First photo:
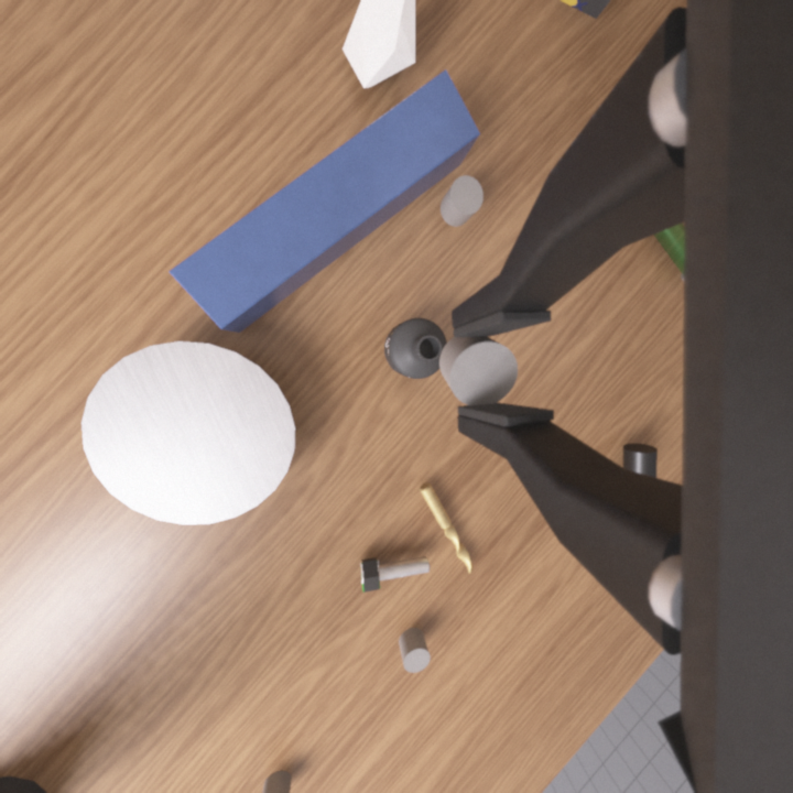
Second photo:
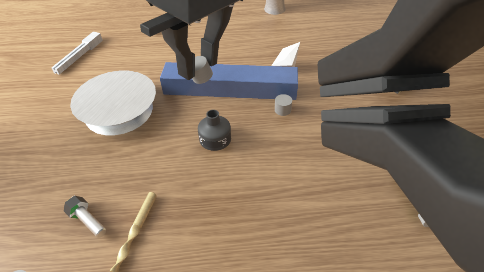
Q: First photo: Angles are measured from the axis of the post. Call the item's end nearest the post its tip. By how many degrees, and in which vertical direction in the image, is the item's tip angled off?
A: 14.3° up
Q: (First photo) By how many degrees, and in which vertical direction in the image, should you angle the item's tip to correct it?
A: 14.3° down
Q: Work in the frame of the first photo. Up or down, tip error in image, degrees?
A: Up 14.3°
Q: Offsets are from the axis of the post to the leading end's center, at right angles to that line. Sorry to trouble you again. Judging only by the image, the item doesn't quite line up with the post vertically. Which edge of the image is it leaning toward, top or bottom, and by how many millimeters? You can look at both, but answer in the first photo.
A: Bottom, 4.2 mm
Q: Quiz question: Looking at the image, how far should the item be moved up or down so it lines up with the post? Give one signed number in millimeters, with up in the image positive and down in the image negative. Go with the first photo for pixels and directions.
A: +4.2 mm
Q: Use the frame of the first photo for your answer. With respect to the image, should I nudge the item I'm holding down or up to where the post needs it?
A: up
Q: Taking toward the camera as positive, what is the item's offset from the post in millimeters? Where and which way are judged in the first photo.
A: 2.2 mm
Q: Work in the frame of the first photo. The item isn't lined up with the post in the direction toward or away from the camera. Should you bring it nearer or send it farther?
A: Farther
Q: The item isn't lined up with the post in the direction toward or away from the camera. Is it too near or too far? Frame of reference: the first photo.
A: Too near
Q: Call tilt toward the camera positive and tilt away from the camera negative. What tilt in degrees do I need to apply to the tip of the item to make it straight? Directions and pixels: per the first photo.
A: +8.6°
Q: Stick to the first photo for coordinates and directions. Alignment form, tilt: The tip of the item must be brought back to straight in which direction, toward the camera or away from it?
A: The tip must be brought back 8.6° toward the camera.
